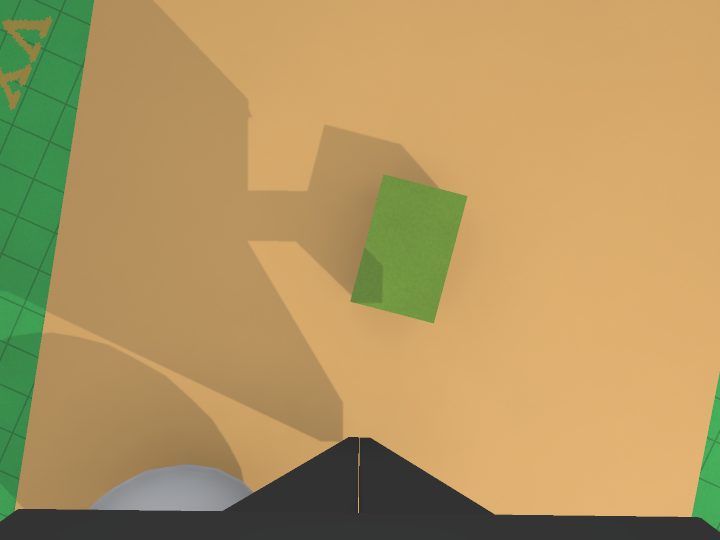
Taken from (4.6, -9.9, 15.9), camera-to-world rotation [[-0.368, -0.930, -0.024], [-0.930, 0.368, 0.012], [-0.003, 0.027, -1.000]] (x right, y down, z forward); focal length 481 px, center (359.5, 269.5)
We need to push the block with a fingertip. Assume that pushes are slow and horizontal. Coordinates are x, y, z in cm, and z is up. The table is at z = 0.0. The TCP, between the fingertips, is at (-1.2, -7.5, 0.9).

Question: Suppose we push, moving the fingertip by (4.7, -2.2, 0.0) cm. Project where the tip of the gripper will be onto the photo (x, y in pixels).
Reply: (369, 293)

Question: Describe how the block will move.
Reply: It slides, and turns clockwise by about 10° (seen from above).

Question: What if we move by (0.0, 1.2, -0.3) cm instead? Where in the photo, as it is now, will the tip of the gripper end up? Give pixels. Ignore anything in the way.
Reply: (324, 466)

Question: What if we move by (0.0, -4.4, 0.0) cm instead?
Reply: (491, 405)

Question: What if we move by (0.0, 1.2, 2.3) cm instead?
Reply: (316, 509)
